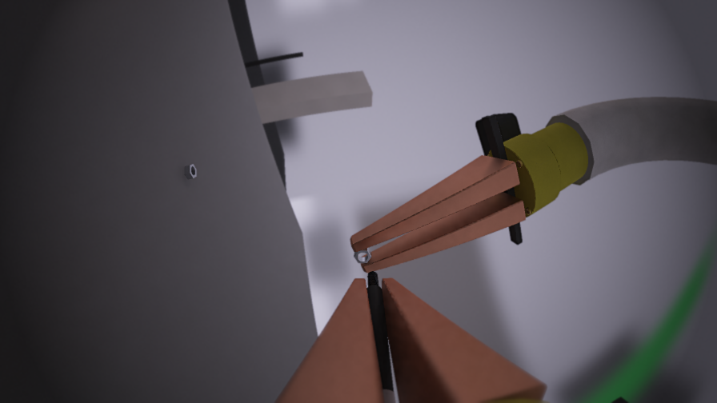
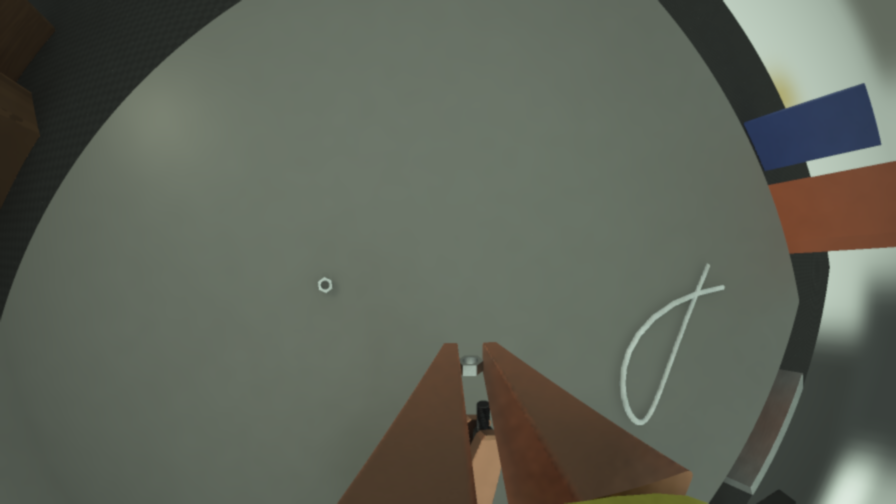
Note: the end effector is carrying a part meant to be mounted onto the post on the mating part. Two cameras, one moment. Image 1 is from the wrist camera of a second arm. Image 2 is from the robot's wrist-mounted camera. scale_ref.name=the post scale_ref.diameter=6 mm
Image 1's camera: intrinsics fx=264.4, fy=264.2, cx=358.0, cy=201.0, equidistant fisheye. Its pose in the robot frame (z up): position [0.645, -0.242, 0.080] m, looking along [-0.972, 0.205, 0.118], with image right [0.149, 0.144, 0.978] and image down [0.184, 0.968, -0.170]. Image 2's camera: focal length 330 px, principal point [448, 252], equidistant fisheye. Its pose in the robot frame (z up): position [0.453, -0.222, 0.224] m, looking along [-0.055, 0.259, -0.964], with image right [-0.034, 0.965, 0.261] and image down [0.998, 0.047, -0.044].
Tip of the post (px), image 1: [372, 275]
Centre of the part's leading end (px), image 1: [362, 257]
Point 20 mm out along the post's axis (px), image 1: [371, 257]
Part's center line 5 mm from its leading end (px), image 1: [362, 252]
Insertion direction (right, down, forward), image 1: [0.00, 0.33, -0.94]
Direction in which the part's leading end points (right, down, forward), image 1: [0.00, 0.33, -0.94]
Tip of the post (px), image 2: [483, 403]
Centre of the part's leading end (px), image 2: [470, 370]
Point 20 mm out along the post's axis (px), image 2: [483, 364]
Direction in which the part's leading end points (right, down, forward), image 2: [0.04, 0.99, 0.14]
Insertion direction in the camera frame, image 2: [0.04, 0.99, 0.14]
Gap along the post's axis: 1.50 cm
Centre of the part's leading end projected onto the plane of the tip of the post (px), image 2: [471, 399]
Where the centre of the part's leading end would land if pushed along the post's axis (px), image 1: [363, 270]

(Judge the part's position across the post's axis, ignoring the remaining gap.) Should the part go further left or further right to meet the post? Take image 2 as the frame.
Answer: right

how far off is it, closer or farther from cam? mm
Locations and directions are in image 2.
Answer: farther, 3.3 mm

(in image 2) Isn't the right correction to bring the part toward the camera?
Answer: Yes

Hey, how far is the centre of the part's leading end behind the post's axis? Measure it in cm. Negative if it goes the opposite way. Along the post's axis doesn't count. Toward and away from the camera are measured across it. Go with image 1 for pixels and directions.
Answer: -0.35
